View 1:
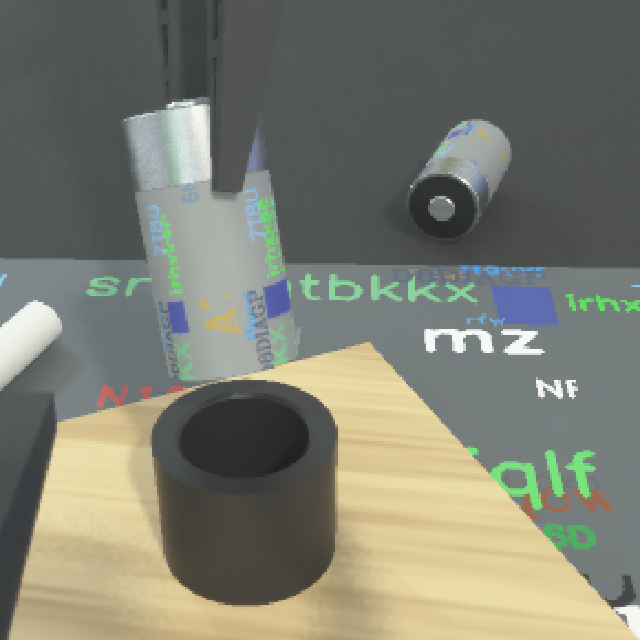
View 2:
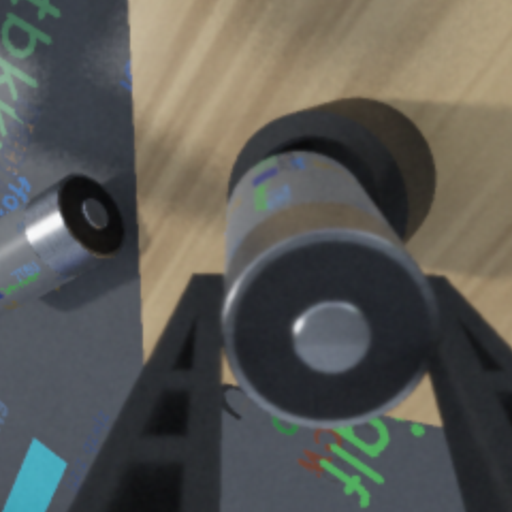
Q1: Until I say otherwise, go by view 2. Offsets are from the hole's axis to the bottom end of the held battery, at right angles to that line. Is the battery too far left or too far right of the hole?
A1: right
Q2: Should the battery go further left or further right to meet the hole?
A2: left
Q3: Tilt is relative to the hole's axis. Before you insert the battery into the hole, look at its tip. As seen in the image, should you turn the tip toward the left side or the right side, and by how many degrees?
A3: The right side, 24 degrees
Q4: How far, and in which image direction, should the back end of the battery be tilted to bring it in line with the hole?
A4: 24° to the left
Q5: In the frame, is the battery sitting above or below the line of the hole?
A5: Above
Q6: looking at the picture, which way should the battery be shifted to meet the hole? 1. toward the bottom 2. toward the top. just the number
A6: 1
